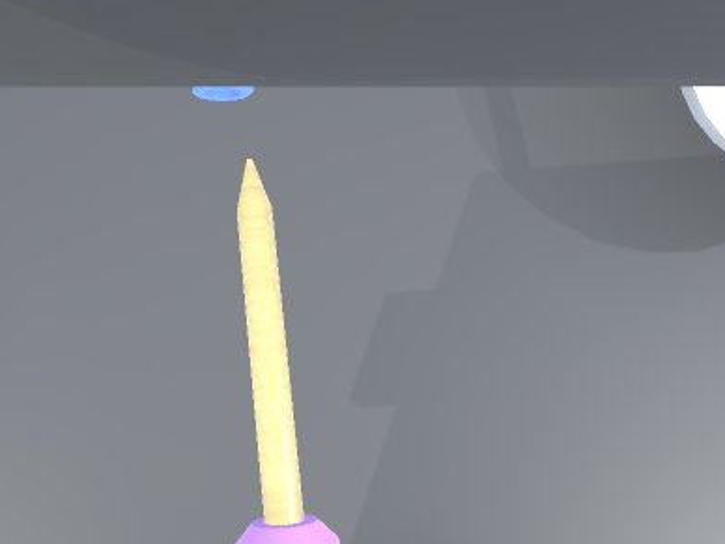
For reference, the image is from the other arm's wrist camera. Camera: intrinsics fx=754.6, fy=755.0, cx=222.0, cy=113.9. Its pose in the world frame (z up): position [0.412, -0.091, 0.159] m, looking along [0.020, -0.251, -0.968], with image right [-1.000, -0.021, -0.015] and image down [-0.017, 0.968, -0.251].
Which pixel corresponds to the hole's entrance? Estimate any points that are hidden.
(222, 93)
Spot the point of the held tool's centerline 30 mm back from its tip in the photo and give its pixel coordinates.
(274, 423)
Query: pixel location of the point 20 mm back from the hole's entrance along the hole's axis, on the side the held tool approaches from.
(222, 255)
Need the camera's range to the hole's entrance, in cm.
9.5 cm
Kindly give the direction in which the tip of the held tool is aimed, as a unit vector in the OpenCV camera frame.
[-0.08, -0.95, 0.31]
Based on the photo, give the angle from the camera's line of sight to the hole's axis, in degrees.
75°
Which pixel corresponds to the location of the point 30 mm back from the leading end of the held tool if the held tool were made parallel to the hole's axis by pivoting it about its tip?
(252, 421)
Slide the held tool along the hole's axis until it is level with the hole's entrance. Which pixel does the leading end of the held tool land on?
(248, 92)
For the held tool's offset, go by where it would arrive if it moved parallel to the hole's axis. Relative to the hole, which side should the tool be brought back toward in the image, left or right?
Left
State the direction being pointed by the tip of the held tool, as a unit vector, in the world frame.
[0.10, -0.99, -0.06]
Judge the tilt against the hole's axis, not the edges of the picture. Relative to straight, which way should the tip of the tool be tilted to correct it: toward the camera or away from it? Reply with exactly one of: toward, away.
toward
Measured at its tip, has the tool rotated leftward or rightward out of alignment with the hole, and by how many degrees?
Leftward, 5°
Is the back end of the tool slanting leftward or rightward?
It slants rightward.
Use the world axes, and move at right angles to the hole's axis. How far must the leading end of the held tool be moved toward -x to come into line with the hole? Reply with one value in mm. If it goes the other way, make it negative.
-3.3
